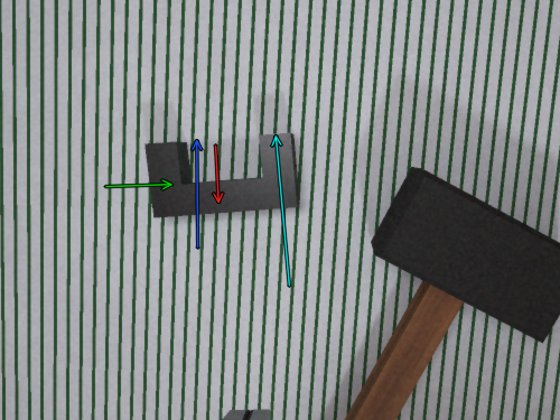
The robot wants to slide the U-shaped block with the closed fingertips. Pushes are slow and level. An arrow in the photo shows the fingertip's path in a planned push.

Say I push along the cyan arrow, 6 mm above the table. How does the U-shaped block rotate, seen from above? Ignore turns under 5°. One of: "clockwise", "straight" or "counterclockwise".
counterclockwise
